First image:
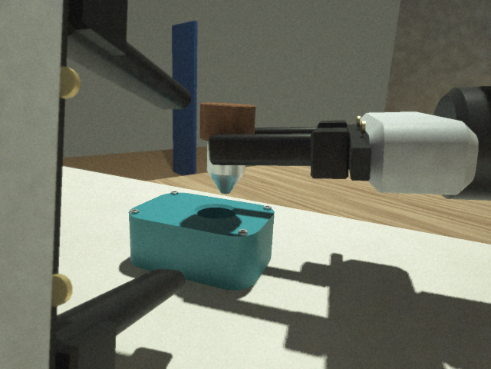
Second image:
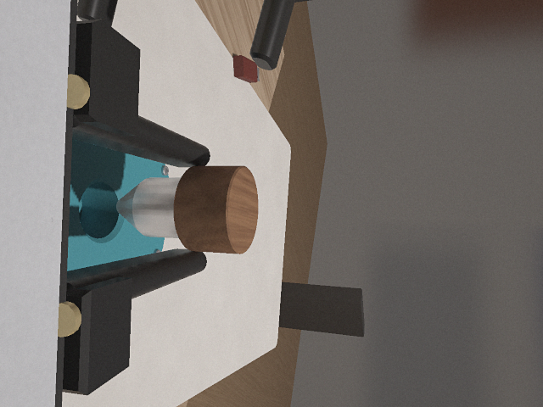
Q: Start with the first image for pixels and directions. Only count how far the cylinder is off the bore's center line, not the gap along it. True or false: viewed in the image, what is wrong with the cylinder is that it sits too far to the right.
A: True
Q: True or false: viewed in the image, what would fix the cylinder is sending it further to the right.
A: False
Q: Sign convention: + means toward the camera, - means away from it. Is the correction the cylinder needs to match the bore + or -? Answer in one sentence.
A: The correction is -.
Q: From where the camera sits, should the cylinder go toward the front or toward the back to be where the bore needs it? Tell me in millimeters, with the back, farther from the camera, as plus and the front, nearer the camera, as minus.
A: +3.2 mm
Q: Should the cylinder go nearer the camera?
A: No
